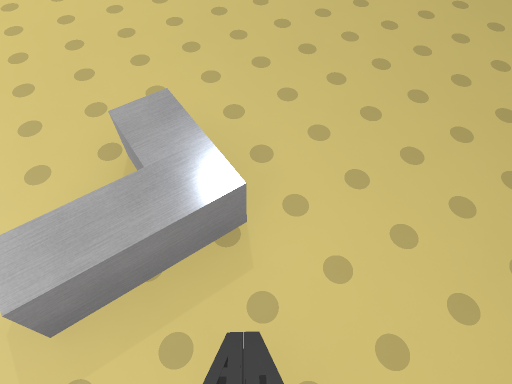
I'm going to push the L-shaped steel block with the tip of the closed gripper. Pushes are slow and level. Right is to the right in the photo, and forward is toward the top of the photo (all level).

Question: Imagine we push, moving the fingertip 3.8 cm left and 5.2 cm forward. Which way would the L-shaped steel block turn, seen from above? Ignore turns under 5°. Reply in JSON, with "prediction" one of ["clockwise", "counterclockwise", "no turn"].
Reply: {"prediction": "no turn"}

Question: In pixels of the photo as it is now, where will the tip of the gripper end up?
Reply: [150, 210]

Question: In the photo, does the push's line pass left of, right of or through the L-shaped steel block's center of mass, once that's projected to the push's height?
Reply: Through it
